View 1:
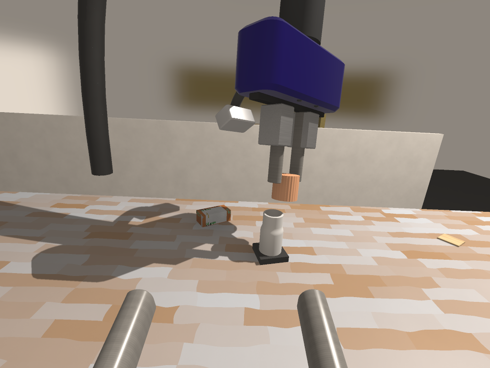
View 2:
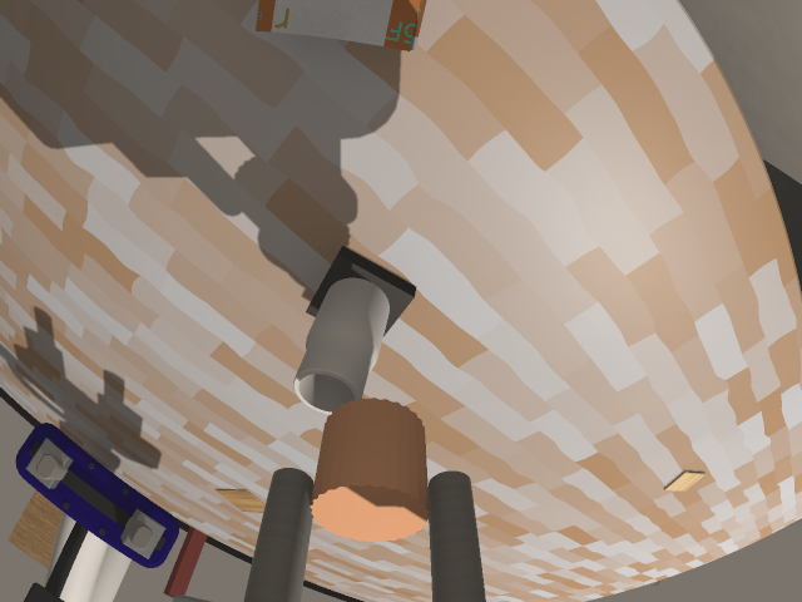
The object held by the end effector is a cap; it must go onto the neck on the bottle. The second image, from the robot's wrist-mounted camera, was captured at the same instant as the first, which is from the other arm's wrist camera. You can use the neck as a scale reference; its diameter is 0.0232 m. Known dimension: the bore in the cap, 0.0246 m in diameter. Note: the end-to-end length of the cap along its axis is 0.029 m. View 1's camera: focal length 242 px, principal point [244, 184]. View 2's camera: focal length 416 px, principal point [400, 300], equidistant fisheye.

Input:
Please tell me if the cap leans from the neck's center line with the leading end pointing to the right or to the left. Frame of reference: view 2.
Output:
Left

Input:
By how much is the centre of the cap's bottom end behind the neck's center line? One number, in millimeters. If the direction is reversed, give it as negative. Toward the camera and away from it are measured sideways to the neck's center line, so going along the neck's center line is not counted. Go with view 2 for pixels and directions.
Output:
-5

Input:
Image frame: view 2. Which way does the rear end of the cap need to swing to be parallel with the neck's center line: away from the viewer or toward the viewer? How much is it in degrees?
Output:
Away, 8°

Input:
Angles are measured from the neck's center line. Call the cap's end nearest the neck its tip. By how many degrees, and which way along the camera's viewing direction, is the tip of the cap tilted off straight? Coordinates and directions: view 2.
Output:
8° away from the camera

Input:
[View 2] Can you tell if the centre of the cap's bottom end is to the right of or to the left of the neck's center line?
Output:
Right

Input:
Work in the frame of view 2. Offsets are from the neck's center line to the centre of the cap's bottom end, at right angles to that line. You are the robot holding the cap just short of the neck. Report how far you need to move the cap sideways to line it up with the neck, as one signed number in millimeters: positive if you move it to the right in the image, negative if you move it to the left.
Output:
-18 mm
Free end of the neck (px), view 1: [273, 213]
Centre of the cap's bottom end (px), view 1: [284, 198]
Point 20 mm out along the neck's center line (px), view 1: [274, 196]
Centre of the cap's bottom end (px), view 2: [374, 433]
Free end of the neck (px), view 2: [326, 394]
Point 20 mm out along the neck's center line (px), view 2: [309, 443]
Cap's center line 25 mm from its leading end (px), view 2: [370, 504]
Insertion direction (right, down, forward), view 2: [0.13, -0.59, 0.79]
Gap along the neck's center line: 13 mm
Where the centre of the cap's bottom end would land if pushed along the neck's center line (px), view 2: [381, 400]
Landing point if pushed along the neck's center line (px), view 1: [283, 209]

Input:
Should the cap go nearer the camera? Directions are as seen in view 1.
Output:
Yes

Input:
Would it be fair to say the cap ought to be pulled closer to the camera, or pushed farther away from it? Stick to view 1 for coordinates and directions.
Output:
pulled

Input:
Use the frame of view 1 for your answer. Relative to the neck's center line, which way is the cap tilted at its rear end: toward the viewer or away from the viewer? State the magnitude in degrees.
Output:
Away, 10°

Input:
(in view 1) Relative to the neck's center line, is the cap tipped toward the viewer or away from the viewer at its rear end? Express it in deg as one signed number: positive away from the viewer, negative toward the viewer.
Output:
10
